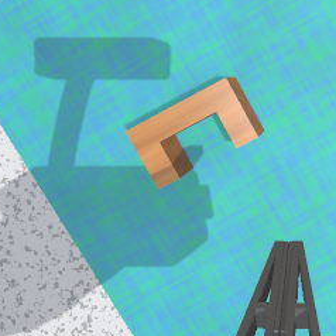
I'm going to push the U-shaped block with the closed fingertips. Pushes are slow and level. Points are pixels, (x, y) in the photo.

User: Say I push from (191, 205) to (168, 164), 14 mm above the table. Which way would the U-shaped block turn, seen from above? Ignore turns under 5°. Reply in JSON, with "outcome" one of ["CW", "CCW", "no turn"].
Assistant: {"outcome": "CW"}
